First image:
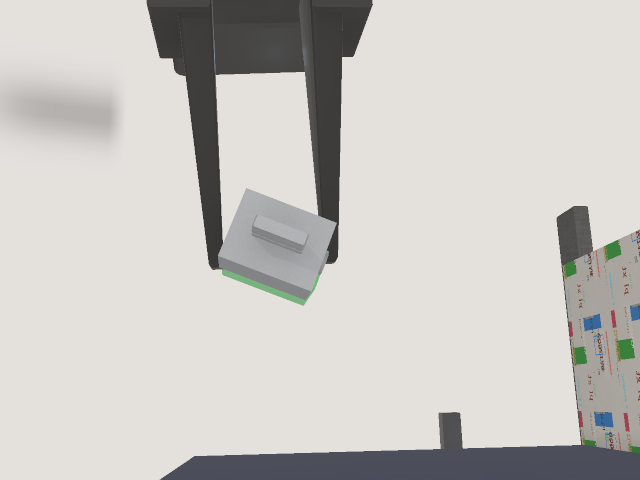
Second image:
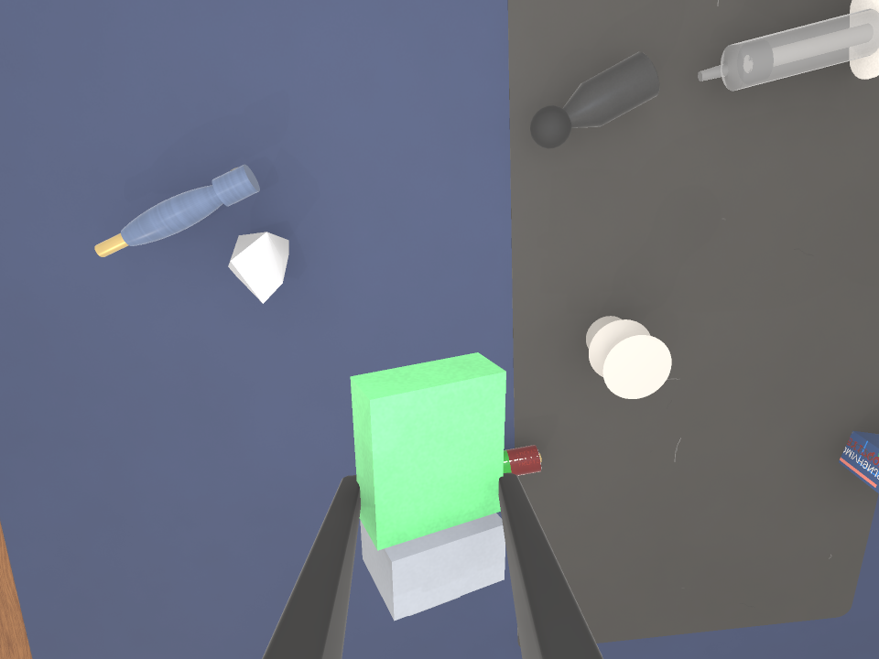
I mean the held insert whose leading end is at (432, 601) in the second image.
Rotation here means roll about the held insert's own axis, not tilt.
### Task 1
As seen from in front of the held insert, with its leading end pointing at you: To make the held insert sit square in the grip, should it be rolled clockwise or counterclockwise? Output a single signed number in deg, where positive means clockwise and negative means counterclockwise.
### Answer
-24

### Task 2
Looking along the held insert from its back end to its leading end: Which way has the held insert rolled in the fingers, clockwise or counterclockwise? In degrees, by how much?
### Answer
24 degrees counterclockwise

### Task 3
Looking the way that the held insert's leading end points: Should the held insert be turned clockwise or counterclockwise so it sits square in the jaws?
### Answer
Clockwise

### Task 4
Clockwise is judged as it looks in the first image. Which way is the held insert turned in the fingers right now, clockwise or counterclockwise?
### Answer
Clockwise
